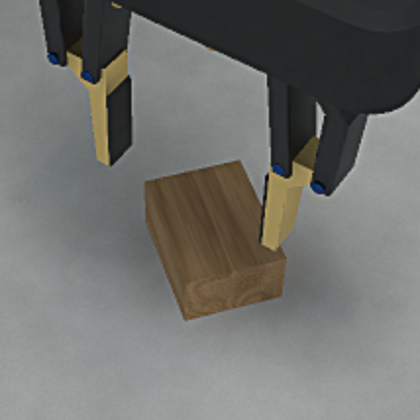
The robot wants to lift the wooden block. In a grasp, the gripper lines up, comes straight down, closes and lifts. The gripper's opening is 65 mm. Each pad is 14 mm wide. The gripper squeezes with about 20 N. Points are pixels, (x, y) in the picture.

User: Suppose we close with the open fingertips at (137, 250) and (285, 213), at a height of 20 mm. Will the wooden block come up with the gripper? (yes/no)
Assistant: yes
